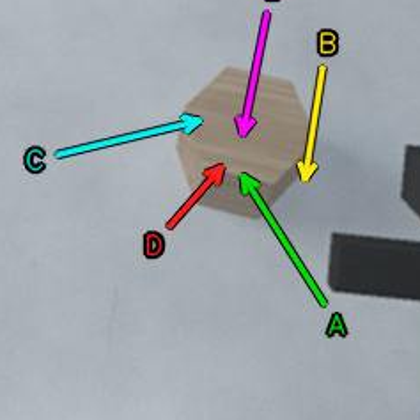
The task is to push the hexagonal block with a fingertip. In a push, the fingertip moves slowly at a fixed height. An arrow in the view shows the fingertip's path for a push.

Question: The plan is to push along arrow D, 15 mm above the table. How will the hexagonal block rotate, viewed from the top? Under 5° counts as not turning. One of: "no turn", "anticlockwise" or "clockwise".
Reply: no turn
